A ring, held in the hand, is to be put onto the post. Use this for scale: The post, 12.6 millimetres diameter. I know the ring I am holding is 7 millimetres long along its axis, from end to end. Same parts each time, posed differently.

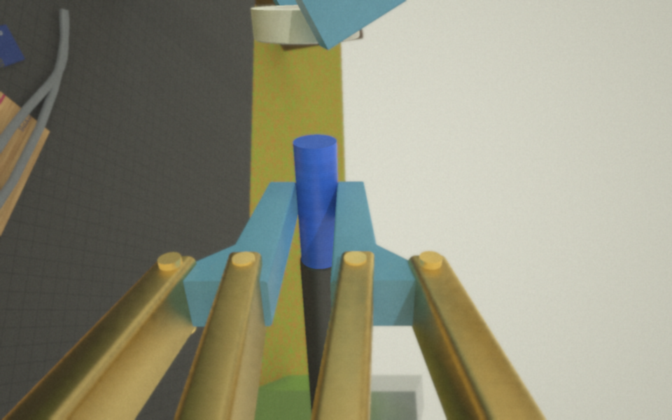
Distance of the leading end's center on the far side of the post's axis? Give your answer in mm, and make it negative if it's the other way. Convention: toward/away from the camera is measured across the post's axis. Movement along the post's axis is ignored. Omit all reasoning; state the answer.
1.6

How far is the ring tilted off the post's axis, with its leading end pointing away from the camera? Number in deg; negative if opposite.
0

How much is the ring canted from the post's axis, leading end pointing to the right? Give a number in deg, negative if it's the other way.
0
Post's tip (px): [314, 141]

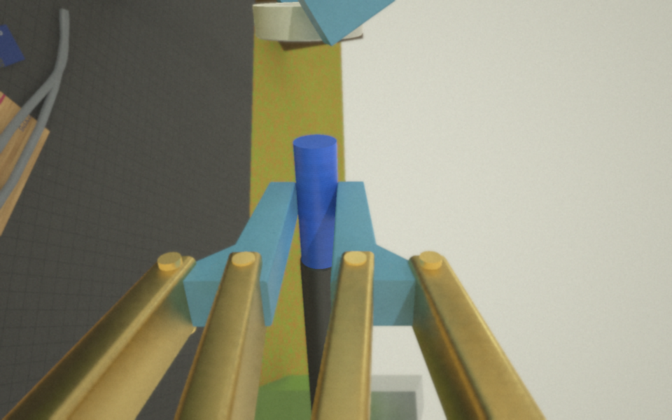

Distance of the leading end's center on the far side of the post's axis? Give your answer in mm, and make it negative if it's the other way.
0.0

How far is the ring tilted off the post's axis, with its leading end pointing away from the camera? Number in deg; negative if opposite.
0

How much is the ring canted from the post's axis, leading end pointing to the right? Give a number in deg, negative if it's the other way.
0
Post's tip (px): [314, 141]

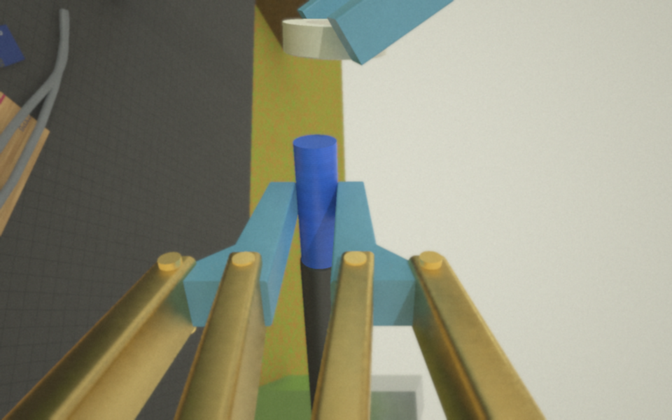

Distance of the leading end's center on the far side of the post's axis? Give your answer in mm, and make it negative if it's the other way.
1.9

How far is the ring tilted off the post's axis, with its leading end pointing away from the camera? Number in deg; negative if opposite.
0

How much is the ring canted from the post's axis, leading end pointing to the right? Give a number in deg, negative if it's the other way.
-3
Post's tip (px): [314, 141]

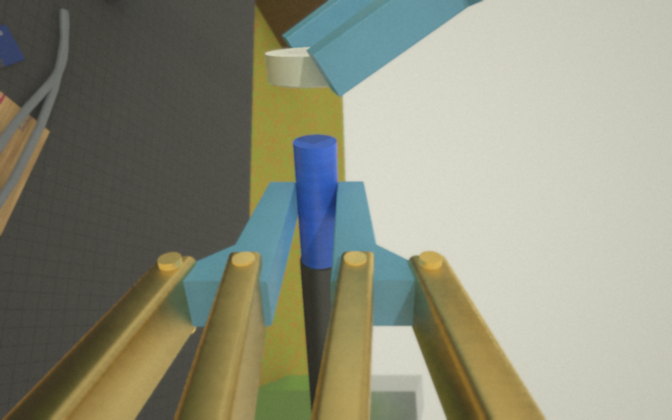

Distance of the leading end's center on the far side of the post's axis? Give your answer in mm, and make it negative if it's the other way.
2.2

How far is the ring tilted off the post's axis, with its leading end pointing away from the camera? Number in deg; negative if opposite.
-2

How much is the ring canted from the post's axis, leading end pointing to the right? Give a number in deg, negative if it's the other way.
1
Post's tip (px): [314, 141]

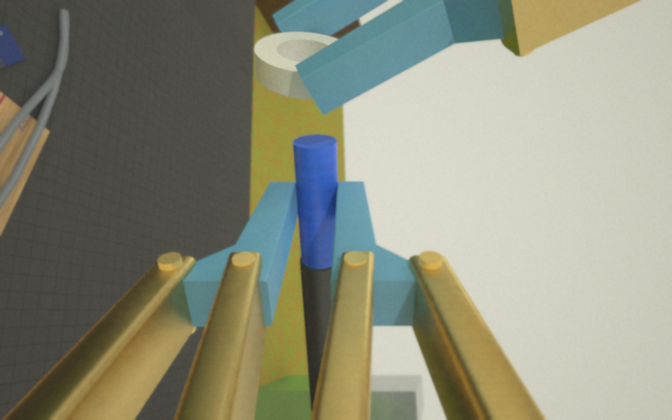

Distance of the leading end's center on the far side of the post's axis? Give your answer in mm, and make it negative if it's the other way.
6.3

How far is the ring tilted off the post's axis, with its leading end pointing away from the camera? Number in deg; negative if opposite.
15

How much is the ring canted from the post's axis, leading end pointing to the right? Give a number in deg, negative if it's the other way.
-5
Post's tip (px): [314, 141]

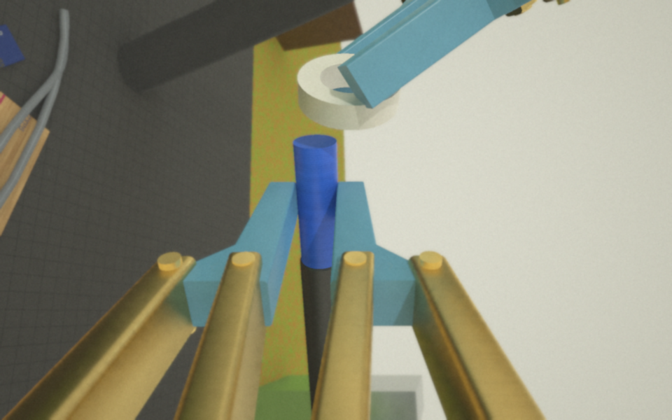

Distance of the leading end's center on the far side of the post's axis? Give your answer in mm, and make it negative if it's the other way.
-1.1

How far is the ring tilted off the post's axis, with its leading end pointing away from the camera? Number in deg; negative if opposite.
18

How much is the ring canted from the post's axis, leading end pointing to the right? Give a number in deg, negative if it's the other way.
-3
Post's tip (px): [314, 141]

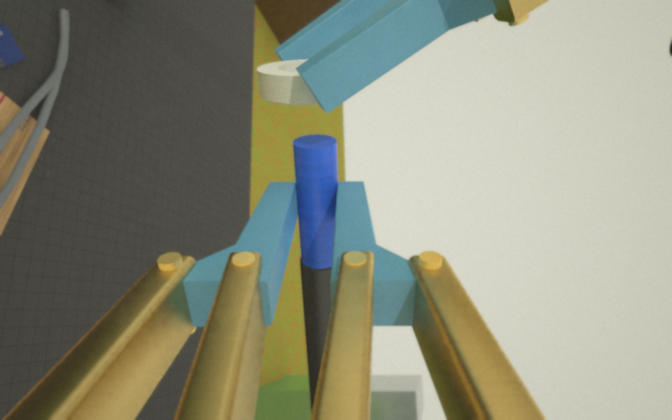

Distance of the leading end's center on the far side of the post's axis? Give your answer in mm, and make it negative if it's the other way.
6.2

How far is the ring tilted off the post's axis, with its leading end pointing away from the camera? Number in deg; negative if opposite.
0

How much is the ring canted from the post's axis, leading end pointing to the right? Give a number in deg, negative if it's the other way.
0
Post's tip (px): [314, 141]

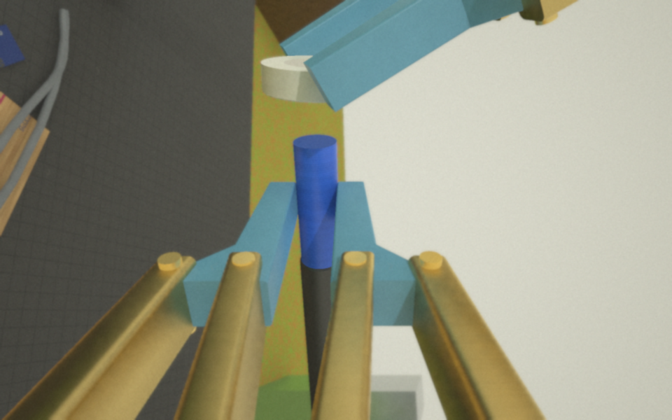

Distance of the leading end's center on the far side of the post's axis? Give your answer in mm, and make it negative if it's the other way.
-1.6

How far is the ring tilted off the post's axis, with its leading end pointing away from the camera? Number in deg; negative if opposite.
-1

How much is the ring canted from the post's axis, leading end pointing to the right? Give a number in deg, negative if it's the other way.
-3
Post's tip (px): [314, 141]
